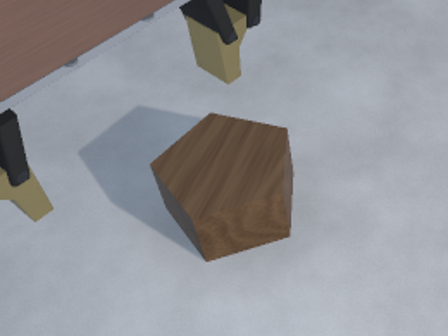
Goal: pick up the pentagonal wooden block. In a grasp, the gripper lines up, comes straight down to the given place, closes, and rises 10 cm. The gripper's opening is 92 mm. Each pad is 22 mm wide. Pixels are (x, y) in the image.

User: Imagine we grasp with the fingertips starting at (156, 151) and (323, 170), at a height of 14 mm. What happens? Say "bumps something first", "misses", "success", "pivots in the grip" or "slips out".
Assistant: success
